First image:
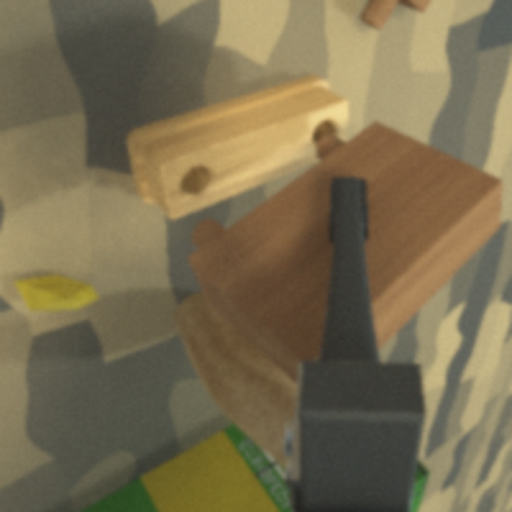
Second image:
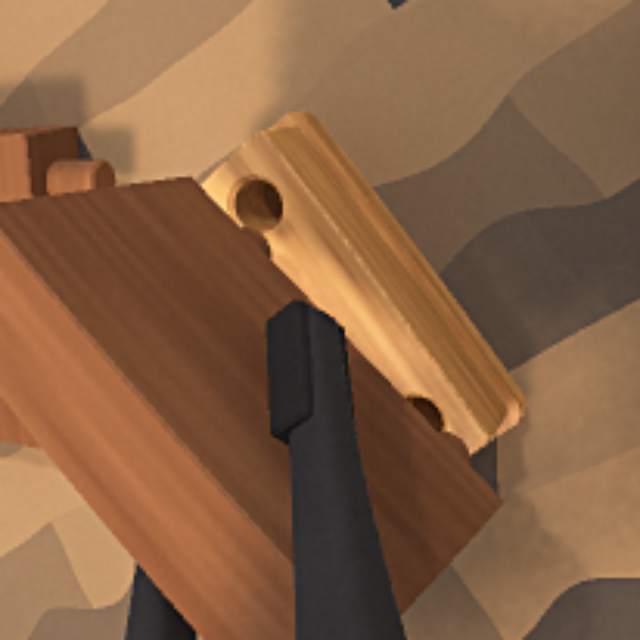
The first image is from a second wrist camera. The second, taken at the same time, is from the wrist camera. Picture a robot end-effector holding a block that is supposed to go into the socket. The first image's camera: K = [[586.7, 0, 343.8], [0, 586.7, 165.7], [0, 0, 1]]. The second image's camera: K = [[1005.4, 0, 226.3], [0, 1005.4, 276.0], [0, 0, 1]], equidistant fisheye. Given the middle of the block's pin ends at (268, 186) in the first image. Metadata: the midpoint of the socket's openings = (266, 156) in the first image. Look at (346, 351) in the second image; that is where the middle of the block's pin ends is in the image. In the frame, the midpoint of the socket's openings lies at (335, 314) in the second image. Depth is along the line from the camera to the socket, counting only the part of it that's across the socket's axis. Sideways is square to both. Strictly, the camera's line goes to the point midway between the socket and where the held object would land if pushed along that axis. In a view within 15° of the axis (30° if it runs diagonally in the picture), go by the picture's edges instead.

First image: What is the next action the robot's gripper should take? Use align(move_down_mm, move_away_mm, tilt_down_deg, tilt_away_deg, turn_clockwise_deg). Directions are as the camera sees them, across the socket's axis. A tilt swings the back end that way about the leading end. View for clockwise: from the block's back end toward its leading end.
align(-6.2, 1.4, 5, -2, 11)

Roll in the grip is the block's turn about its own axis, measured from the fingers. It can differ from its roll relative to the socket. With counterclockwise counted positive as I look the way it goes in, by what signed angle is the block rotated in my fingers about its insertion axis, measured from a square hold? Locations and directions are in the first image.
11°
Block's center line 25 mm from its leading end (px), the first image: (330, 227)
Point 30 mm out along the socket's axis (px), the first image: (330, 206)
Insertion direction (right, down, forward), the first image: [-0.64, -0.44, 0.64]
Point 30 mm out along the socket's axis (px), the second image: (248, 371)
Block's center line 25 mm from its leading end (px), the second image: (259, 394)
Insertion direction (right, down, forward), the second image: [0.48, -0.22, 0.85]
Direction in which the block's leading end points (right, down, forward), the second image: [0.55, -0.16, 0.82]
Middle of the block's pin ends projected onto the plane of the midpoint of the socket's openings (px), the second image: (369, 334)
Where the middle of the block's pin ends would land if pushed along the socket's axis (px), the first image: (249, 170)

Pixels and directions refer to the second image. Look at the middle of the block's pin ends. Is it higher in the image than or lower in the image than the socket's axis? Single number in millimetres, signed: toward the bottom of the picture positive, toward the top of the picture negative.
+2
